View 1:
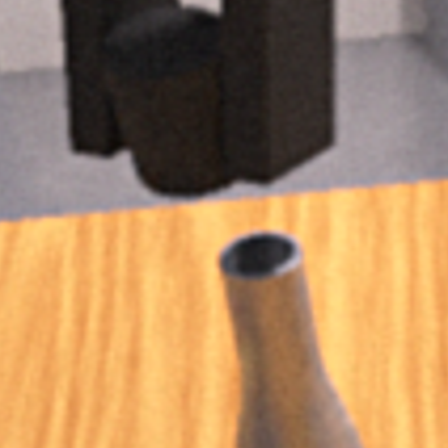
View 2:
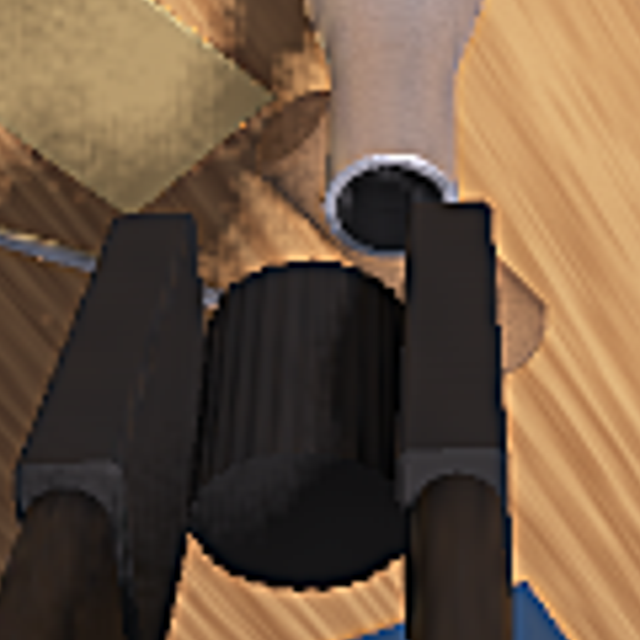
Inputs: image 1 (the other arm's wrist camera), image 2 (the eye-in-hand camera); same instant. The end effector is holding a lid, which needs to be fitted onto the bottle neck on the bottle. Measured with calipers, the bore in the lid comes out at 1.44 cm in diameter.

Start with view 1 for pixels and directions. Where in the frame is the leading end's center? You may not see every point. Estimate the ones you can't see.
[197, 160]

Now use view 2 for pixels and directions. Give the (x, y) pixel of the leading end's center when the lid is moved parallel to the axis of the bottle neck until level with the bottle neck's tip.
[318, 217]

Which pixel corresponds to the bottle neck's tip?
[390, 209]

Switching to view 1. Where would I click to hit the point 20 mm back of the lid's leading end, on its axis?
[166, 46]

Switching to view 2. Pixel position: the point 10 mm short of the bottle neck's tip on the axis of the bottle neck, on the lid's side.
[389, 279]

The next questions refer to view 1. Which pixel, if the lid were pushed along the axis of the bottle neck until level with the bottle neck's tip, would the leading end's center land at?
[216, 248]

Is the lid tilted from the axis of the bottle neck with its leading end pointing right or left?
Right

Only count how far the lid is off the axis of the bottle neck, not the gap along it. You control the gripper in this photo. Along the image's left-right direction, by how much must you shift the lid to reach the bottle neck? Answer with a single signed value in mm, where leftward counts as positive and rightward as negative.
-6.1 mm

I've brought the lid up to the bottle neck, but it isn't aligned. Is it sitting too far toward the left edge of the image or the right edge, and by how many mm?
The left edge, 6.1 mm

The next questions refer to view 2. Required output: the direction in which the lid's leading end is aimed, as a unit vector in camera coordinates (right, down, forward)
[-0.01, -0.64, 0.77]

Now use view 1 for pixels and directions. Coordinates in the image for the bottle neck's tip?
[259, 253]

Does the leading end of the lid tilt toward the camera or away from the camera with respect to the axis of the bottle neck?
Away

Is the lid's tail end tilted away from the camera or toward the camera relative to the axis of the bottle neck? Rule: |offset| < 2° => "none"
Toward

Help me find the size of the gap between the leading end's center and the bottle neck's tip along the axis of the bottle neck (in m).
0.0158 m

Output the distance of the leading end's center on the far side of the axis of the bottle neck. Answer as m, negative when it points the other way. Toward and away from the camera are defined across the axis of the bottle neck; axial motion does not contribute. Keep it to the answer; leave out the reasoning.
+0.0034

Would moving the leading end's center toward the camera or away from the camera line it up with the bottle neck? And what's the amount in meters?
Toward, 0.0034 m

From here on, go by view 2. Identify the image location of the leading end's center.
[311, 331]

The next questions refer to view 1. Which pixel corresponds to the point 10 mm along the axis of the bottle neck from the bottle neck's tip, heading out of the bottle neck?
[248, 198]
